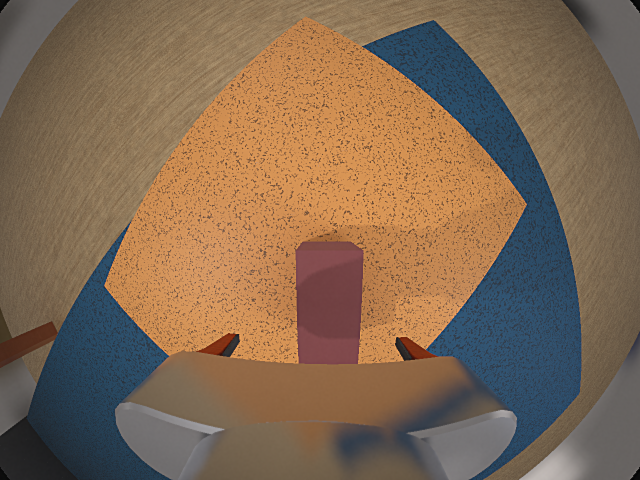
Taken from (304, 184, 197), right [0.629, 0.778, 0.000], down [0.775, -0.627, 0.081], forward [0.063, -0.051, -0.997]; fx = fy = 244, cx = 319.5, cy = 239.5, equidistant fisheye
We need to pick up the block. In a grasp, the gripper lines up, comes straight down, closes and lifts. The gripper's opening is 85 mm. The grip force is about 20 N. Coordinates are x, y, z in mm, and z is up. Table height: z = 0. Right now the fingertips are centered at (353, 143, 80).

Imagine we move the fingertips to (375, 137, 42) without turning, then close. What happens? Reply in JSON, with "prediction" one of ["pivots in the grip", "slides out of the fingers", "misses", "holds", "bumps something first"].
{"prediction": "holds"}

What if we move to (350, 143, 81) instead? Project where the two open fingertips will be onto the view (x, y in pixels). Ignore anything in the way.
(236, 333) and (393, 337)

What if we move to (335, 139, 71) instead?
(219, 310) and (368, 317)

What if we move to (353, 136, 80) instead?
(231, 343) and (384, 348)

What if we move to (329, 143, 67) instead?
(219, 297) and (366, 302)

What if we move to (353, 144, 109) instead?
(223, 364) and (415, 367)

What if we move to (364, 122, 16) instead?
(255, 325) and (360, 328)

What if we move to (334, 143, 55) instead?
(231, 297) and (367, 302)

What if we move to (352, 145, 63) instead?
(250, 322) and (390, 325)
